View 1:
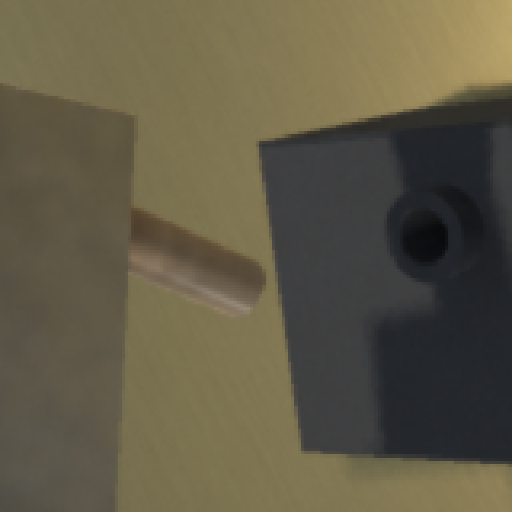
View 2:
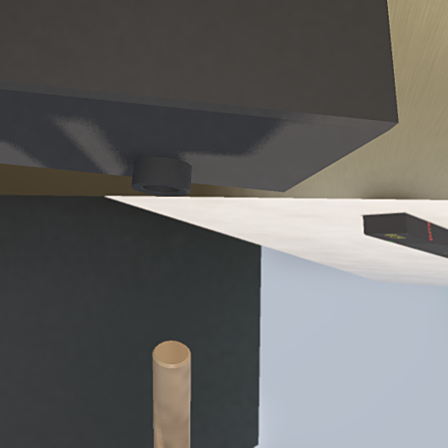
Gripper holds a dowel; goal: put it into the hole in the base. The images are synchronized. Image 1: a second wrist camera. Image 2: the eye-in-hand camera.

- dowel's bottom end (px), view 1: (246, 289)
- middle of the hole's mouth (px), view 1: (423, 236)
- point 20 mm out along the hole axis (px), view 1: (306, 275)
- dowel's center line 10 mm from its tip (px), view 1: (167, 255)
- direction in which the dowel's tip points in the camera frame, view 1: [0.64, 0.38, 0.67]
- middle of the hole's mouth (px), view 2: (160, 189)
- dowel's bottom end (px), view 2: (171, 352)
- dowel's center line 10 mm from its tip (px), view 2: (171, 408)
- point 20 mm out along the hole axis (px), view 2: (149, 317)
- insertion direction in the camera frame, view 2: [0.09, -0.95, 0.31]
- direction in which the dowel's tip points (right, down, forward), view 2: [-0.01, -0.98, -0.21]
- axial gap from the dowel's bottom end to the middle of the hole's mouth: 24.5 mm
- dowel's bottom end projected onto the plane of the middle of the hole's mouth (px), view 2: (183, 191)
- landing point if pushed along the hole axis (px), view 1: (394, 240)
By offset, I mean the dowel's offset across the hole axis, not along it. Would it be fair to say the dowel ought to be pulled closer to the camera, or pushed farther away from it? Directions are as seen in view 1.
pulled
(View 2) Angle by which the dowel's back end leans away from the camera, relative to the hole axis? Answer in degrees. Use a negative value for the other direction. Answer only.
31
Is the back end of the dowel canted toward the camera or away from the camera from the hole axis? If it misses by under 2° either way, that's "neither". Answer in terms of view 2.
away
